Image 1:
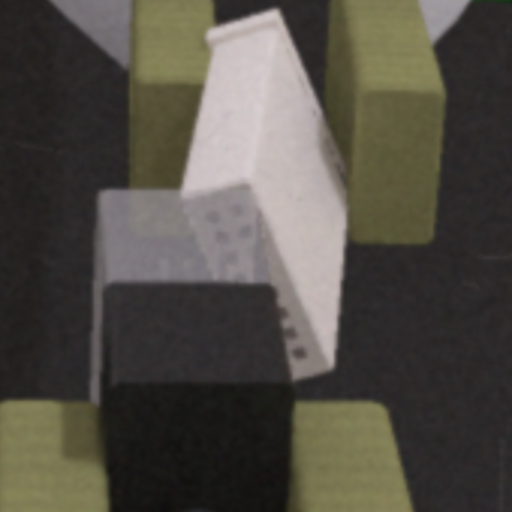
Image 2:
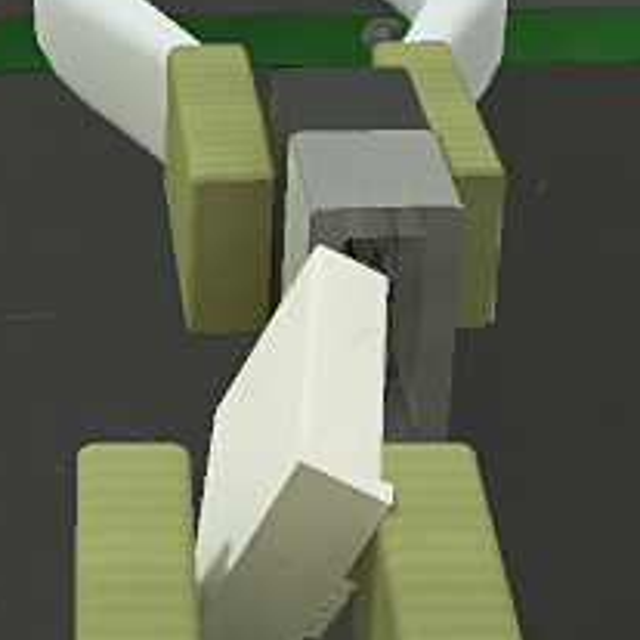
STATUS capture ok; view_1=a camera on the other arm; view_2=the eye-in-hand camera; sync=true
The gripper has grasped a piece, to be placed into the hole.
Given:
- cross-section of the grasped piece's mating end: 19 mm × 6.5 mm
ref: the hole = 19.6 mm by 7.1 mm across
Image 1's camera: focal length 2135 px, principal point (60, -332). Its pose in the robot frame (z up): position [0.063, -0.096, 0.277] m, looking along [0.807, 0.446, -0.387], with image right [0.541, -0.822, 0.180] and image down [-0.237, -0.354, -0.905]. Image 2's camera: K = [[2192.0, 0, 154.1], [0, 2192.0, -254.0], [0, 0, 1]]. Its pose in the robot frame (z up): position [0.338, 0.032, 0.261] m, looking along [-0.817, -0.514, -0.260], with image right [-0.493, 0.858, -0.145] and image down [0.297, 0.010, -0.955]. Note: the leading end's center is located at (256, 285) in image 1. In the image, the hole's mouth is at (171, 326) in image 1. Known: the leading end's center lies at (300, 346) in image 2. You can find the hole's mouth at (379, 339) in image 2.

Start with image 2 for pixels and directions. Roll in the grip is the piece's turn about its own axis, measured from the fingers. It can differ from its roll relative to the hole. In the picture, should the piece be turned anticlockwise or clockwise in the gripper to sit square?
anticlockwise
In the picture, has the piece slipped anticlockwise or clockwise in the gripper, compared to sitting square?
clockwise
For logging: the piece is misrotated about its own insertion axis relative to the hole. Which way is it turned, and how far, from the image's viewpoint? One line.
clockwise 24.5 degrees
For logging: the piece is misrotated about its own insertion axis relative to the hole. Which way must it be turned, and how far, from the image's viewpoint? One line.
counterclockwise 24.5 degrees
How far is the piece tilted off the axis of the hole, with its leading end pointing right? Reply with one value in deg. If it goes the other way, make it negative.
10.8
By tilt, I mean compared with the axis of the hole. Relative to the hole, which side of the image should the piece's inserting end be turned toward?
Left
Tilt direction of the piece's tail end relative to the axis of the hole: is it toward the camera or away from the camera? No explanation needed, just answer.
Toward
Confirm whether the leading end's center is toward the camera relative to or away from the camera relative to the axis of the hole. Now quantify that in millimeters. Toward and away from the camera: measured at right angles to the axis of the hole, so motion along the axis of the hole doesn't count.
Toward, 3.5 mm
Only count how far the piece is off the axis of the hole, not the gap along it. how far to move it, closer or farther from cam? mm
farther, 3.5 mm
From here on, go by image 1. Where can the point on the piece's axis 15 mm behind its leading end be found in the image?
(271, 188)
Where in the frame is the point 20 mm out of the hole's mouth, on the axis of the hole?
(156, 190)
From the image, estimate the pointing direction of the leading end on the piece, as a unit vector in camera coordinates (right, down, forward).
[-0.17, 0.30, -0.94]
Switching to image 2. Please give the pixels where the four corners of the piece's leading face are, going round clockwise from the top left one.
(318, 241), (390, 276), (283, 447), (213, 414)
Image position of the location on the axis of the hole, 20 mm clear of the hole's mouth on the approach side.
(425, 496)
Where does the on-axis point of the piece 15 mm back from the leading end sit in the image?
(289, 464)
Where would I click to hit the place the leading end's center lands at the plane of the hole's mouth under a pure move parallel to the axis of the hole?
(295, 324)
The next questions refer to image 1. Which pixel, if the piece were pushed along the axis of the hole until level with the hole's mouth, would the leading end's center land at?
(260, 308)
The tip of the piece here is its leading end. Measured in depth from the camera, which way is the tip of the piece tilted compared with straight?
Toward the camera
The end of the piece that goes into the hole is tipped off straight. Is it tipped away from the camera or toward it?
toward
